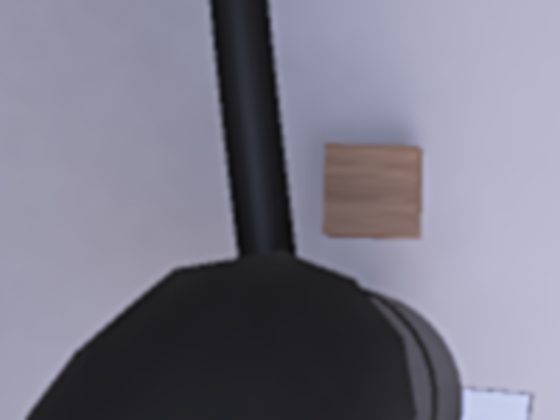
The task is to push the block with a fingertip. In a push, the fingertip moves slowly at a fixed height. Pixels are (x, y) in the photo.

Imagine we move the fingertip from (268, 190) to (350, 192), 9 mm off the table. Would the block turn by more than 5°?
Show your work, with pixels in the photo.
In the photo, it goes mostly right.
The center of mass is at (373, 191).
The push's line passes through the center of mass.
Pushing right, through the center of mass, slides it with almost no turn.
Answer: No.
